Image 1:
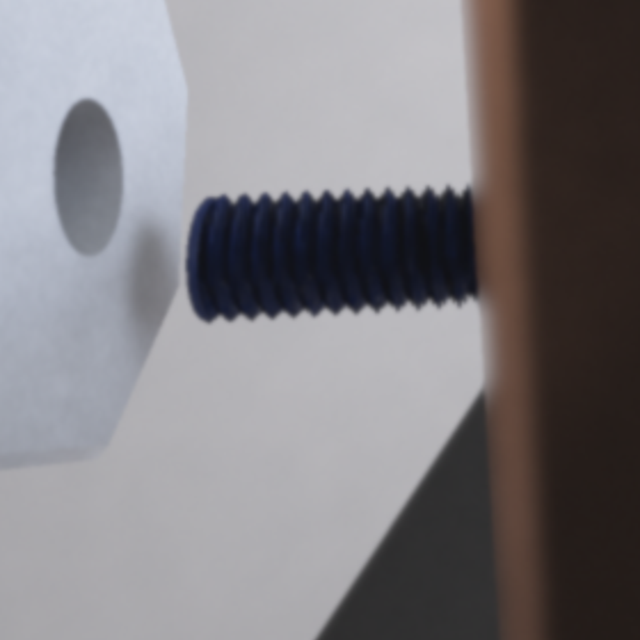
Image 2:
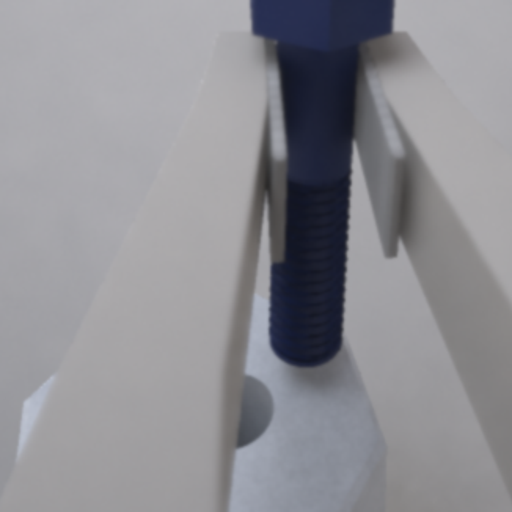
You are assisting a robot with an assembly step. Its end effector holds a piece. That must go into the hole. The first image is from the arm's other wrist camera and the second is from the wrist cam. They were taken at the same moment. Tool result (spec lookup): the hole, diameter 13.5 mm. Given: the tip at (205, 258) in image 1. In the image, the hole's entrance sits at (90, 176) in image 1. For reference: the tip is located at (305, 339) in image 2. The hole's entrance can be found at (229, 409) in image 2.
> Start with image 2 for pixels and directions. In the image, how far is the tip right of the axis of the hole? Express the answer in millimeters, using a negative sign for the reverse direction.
12.0

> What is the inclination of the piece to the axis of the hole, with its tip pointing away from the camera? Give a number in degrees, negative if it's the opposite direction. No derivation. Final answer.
0

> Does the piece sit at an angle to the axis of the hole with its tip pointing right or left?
left

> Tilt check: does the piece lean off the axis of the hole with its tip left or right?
left

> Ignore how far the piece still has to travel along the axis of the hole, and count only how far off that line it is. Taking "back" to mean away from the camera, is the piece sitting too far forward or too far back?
too far back

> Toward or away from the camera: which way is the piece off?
Away from the camera

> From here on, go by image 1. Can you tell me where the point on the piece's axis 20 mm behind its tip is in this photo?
(420, 247)

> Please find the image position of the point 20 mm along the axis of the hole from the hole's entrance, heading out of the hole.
(329, 156)

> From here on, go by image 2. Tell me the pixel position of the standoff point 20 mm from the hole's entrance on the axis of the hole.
(223, 301)

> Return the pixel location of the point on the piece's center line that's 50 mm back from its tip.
(317, 50)

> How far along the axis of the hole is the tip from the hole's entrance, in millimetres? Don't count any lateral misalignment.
5.6 mm

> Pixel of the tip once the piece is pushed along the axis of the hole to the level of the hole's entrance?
(305, 368)

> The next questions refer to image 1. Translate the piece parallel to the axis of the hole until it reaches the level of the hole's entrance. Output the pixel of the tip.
(143, 264)
